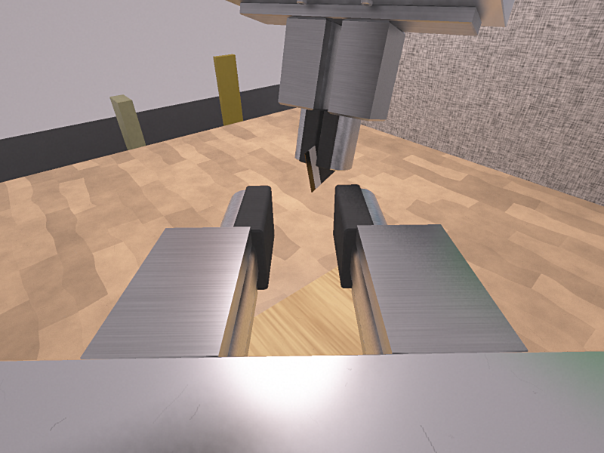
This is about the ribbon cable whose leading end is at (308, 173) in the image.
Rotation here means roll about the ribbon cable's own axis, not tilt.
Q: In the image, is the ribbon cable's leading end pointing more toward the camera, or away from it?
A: Toward
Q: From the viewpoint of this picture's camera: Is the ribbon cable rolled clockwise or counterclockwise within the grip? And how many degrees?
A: Counterclockwise, 8°
